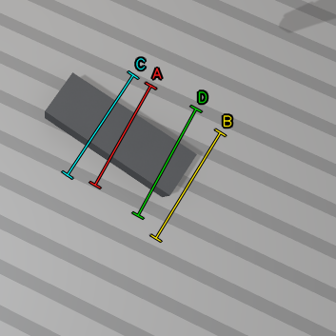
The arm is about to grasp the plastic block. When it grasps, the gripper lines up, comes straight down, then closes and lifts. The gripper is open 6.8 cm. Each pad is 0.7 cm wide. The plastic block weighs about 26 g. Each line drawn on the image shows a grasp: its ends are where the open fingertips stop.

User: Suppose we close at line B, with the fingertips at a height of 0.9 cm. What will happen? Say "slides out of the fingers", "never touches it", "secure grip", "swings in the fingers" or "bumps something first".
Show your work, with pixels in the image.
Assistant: Open fingertips: (155, 238) and (220, 132)
Way in: clear.
Between the pads: nothing. They close 0.2 cm to the side of it.
Answer: never touches it
